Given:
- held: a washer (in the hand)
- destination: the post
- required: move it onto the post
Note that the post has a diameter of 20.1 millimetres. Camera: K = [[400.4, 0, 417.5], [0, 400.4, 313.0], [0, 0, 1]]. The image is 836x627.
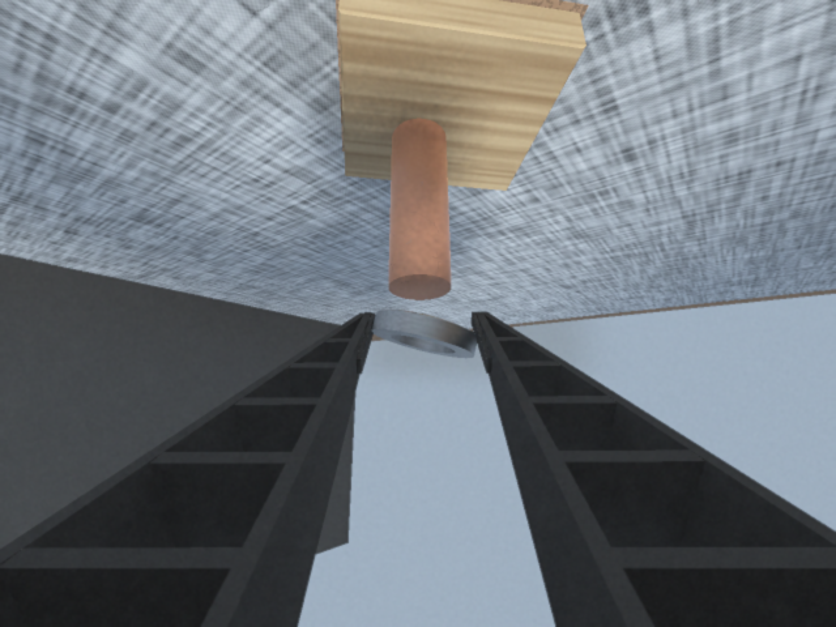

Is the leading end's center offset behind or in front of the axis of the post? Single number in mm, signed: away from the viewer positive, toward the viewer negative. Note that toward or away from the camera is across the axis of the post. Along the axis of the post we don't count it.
1.8
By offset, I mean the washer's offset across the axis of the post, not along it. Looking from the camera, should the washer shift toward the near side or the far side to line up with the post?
Near side
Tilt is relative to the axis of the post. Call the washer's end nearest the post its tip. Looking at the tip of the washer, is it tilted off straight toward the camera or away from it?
Toward
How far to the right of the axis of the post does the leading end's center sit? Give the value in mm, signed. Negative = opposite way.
2.1
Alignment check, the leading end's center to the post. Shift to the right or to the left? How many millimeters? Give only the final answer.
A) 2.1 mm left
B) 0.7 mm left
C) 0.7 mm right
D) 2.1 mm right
A
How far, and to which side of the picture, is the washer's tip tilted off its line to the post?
14° to the right
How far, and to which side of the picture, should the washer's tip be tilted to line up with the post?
14° to the left
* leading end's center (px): (427, 325)
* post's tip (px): (419, 288)
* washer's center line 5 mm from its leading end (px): (423, 341)
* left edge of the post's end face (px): (388, 288)
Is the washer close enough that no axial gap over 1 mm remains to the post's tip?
no
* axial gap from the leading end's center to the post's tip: 12.0 mm
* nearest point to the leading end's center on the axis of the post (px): (420, 323)
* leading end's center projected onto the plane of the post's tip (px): (426, 290)
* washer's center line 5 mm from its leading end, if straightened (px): (427, 341)
